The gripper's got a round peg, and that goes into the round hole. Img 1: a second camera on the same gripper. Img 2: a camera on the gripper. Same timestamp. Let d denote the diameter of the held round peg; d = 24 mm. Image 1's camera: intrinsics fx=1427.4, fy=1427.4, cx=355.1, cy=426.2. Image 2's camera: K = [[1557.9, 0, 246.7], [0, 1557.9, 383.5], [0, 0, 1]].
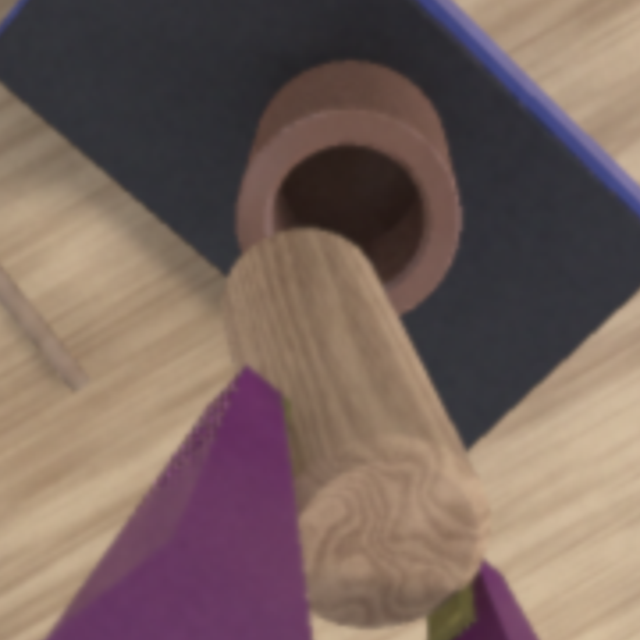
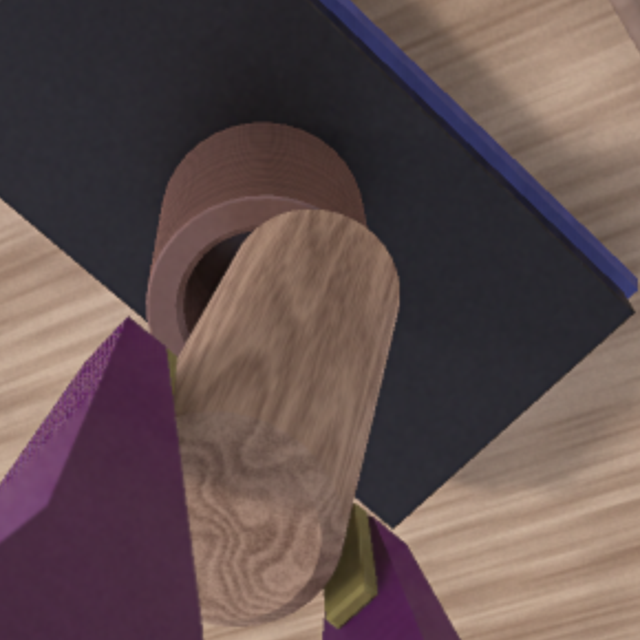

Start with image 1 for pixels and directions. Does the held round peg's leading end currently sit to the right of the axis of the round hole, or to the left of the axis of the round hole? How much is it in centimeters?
left, 0.6 cm
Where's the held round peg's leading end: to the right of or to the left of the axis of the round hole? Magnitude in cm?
left, 0.6 cm
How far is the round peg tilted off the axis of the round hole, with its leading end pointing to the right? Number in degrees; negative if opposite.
-9.5
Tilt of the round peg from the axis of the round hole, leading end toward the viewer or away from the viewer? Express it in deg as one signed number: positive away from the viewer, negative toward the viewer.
-0.8
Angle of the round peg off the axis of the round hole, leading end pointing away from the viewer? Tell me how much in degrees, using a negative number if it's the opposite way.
-0.8
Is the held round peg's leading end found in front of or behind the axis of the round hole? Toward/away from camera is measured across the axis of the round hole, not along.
behind
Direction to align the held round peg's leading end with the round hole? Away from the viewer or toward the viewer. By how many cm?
toward, 0.9 cm
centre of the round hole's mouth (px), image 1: (348, 222)
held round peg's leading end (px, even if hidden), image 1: (299, 300)
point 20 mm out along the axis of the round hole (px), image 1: (346, 261)
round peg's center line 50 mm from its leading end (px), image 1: (351, 448)
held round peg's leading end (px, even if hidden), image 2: (315, 287)
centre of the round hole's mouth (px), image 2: (263, 309)
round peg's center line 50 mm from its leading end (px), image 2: (257, 434)
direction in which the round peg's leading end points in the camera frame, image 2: [0.17, -0.38, 0.91]
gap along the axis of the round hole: 1.3 cm
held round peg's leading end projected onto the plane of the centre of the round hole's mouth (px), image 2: (312, 256)
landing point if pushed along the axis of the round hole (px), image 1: (303, 273)
